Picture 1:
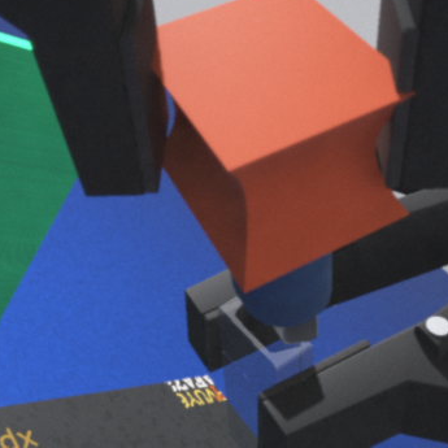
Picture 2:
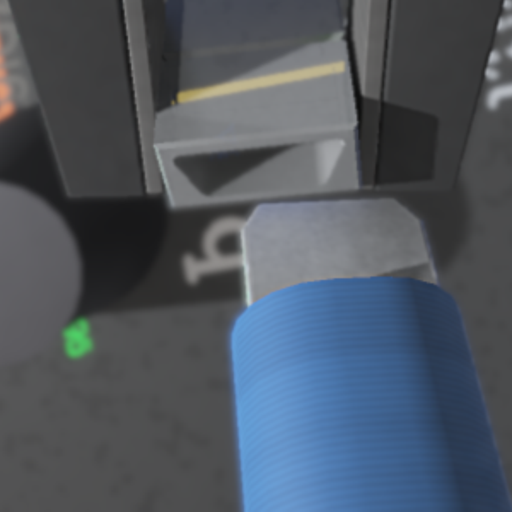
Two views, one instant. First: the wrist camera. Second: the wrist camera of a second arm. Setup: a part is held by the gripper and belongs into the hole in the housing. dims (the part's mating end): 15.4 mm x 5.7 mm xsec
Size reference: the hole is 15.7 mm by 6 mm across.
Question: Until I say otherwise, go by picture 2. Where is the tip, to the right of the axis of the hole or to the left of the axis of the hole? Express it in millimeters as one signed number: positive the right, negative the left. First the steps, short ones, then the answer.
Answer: Tip at (325, 216), hole at (260, 170)
Gap along the axis ≈ 6.7 mm
Pushed straight in, it lands at (320, 161)
Its miss has a component of 60.4 px to the right
Scale that way ≈ 10.85 px/mm
Offset = 60.4 / 10.85 = 5.6 mm
Final answer: 5.6
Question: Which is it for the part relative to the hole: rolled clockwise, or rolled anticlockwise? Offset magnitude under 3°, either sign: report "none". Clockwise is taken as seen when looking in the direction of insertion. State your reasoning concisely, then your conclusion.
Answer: Across its tip, its midline runs from (256, 219) to (393, 213)
Matched to the hole, that would run from (257, 226) to (394, 206)
So it's rolled about 9° clockwise
Final answer: Clockwise
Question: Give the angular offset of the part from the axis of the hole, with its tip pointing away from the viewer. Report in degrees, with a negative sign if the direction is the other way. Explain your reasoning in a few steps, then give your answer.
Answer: Tip at (325, 216)
20 mm back along its center line: (363, 438)
If it were straight, that would be at (346, 429)
The difference has a component of 11.7 px away from the viewer
At about 7.12 px/mm, that's 11.7 / 7.12 = 1.6 mm
Its tail end leans asin(1.6 / 20) = 5° that way, so its tip points toward the viewer
Final answer: -5
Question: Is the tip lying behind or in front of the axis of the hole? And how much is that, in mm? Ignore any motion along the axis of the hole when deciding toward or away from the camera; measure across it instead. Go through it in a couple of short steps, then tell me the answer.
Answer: Picture 2: tip at (325, 216), hole at (260, 170)
Picture 1: tip at (283, 320), hole at (263, 325)
Let g be the gap along the axis, d the offset away from picture 2's camera, and s the offset to the right in picture 2
s ≈ 5.6 mm
In picture 2 it looks 4.2 mm out along the axis: 0.72 g + 0.69 d - 0.03 s = 4.2
In picture 1 it looks 0.9 mm out along the axis: 0.63 g - 0.42 d - 0.65 s = 0.9
Solving: g = 6.7 mm, d = -0.7 mm
Final answer: 0.7 mm in front
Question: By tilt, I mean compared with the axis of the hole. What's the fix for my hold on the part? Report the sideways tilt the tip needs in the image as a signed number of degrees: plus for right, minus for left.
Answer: 4°
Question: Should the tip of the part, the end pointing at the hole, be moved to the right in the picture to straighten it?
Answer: Yes
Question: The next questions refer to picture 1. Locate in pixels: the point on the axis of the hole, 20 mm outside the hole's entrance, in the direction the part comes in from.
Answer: (260, 250)
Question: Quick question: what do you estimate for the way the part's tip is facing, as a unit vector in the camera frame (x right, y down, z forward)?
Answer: [0.07, 0.74, 0.66]
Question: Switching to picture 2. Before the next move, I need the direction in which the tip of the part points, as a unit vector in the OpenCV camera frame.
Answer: [-0.06, -0.72, 0.69]
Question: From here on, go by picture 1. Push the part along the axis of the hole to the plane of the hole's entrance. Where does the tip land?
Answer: (283, 343)
